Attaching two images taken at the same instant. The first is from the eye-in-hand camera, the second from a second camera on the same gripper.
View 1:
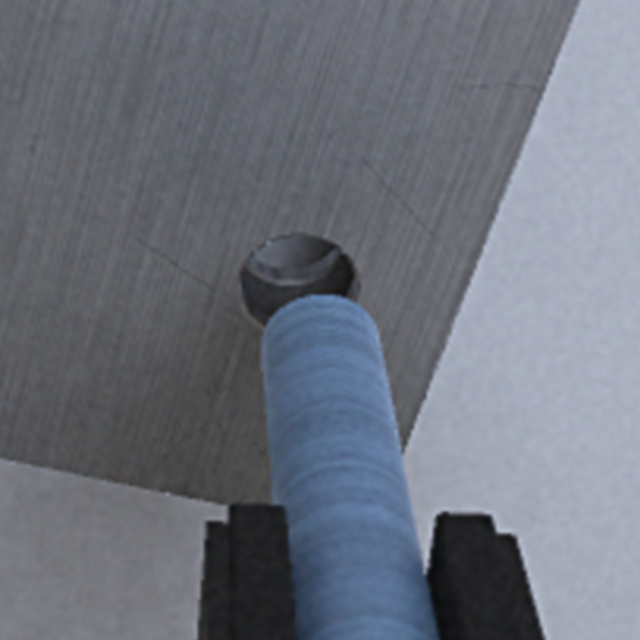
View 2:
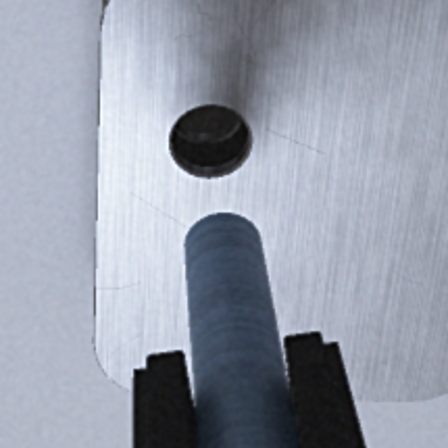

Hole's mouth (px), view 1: [298, 288]
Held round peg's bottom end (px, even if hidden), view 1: [319, 336]
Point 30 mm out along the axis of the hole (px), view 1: [312, 409]
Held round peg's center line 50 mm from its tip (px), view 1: [356, 610]
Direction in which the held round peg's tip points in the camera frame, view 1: [-0.01, -0.41, 0.91]
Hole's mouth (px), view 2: [210, 142]
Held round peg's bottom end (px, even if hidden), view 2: [222, 240]
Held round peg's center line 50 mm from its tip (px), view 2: [245, 421]
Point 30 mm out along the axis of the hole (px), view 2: [220, 217]
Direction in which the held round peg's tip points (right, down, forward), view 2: [-0.01, -0.40, 0.92]
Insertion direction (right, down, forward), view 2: [-0.01, -0.41, 0.91]
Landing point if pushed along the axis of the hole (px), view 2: [213, 174]
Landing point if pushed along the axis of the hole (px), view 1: [306, 239]

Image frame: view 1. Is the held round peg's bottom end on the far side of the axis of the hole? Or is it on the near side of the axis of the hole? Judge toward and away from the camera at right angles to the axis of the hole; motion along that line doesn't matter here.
Near side

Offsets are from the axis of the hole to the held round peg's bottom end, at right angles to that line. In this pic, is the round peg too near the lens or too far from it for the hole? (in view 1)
Too near

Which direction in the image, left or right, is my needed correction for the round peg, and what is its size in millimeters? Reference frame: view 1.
Left, 2 mm

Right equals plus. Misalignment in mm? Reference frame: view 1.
2 mm

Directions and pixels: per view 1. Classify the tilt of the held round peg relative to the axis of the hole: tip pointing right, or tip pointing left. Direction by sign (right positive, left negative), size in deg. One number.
0

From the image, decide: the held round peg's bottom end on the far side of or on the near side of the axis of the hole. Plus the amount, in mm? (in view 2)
Far side, 8 mm
